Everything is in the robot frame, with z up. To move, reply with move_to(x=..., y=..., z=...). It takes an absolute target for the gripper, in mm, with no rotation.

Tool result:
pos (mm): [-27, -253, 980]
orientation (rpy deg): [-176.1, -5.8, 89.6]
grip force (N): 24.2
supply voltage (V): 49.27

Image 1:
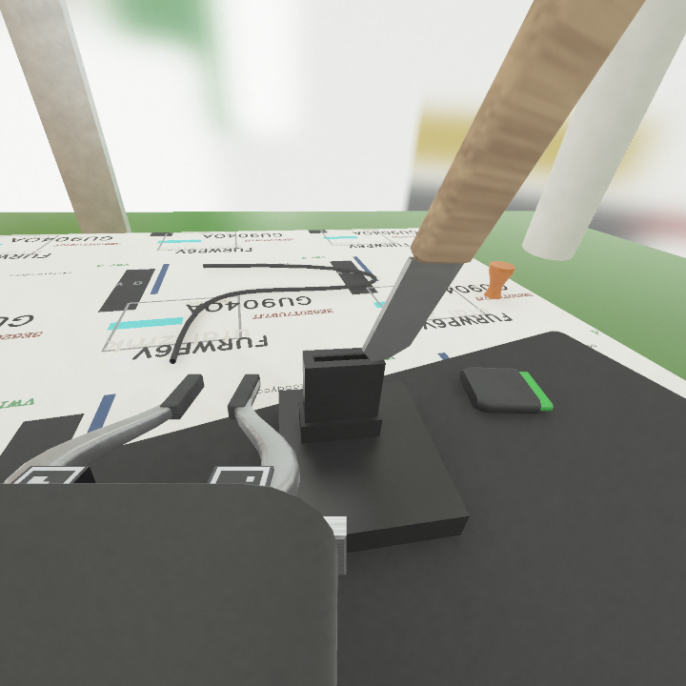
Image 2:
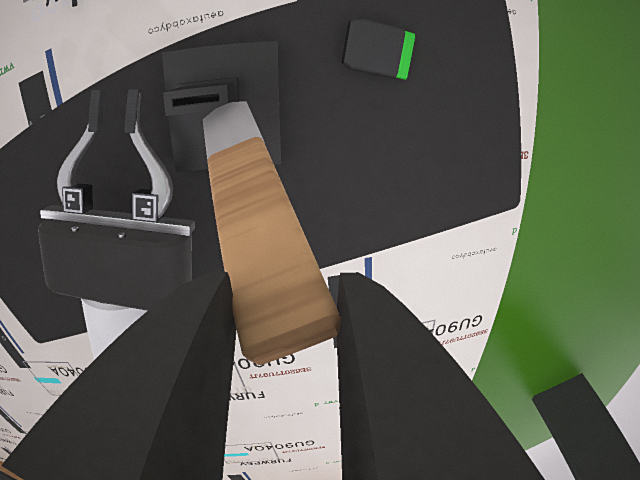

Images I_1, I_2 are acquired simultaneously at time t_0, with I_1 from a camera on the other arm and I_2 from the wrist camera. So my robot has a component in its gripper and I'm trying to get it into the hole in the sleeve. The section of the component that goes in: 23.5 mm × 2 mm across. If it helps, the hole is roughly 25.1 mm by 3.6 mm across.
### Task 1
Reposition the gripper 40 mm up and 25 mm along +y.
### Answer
move_to(x=-27, y=-228, z=1020)
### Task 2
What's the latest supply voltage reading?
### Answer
49.27 V
